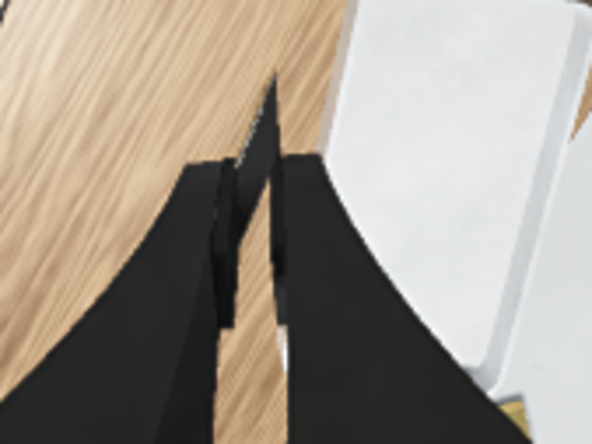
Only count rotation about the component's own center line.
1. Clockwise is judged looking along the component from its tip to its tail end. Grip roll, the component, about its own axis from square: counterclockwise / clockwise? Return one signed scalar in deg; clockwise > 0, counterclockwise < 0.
-27.3
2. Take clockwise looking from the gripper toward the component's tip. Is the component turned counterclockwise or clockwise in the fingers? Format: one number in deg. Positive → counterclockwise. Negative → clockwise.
-27.3
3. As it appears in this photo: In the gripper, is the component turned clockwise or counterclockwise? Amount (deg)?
clockwise, 27.3°
